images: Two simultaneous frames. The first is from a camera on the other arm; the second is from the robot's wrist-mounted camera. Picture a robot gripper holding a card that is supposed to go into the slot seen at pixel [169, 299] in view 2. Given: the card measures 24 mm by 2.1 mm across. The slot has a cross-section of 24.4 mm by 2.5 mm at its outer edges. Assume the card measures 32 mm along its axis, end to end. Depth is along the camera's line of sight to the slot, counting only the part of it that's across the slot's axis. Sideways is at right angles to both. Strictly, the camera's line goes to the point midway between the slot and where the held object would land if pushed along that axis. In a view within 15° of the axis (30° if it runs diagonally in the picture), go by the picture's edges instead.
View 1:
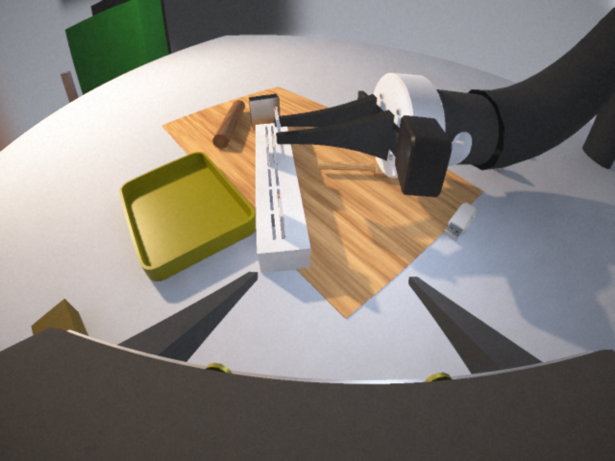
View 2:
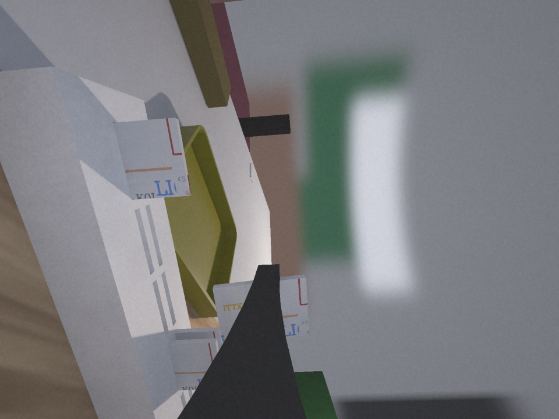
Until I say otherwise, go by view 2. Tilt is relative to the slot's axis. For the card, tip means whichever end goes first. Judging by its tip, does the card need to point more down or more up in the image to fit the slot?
up
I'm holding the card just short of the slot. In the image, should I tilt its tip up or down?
Up
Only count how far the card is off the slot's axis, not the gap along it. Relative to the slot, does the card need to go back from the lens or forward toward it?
Back from the lens, 9.7 mm.
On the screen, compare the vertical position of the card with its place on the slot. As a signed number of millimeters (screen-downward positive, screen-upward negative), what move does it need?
-6.8 mm
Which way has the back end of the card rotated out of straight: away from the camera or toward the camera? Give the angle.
Away from the camera, 4°
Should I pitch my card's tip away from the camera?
Yes.
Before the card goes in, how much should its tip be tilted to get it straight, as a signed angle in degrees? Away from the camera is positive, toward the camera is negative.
+4°
